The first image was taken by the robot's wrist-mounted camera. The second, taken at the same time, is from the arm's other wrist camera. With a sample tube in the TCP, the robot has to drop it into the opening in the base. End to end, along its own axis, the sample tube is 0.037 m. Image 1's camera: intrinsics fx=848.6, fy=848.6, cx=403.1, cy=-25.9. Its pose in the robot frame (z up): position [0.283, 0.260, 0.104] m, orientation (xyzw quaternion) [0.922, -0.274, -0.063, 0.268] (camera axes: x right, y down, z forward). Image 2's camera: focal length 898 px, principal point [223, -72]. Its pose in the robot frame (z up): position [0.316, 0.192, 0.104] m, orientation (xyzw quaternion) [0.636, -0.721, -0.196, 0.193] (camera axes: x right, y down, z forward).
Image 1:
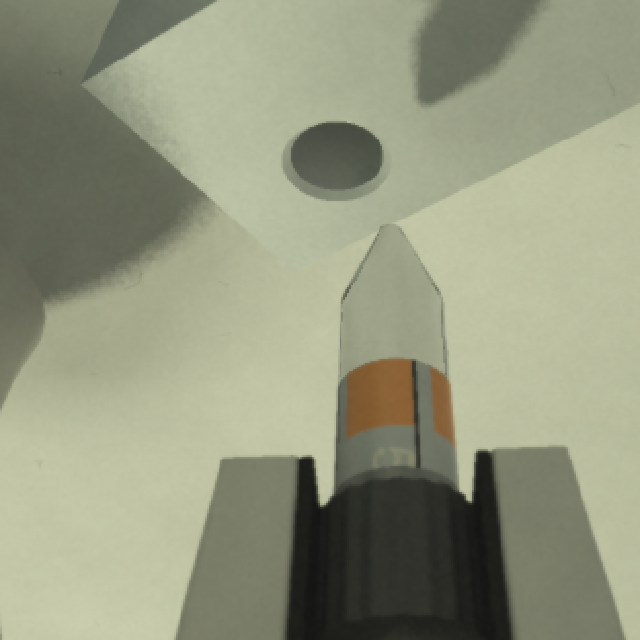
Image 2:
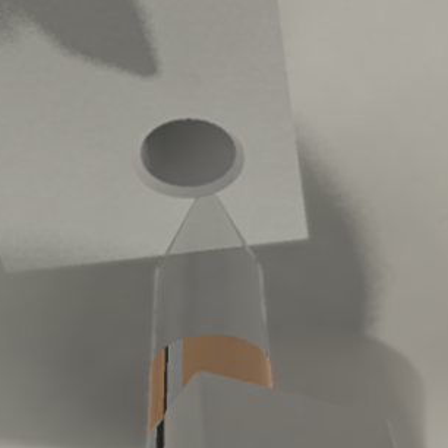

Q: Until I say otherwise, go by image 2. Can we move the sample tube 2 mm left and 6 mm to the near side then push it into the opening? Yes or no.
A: No. That move goes the wrong way. Move the sample tube 2 mm left and 6 mm to the far side. Then push it straight in.
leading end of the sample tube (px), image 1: [390, 232]
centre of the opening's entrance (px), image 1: [336, 162]
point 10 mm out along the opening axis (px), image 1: [333, 228]
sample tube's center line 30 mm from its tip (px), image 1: [397, 541]
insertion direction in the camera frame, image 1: [-0.03, -0.53, 0.85]
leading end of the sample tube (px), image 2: [207, 201]
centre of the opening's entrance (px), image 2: [188, 159]
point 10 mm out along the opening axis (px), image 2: [187, 230]
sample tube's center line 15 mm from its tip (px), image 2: [209, 337]
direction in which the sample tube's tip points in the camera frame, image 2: [-0.03, -0.53, 0.85]
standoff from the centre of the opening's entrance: 11 mm
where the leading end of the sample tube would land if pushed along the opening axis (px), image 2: [205, 122]
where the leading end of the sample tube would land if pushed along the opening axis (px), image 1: [388, 157]
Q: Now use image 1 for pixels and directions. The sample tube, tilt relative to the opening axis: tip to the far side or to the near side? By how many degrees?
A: 0.0 degrees
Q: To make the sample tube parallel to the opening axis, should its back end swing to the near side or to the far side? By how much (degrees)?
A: 0.0 degrees
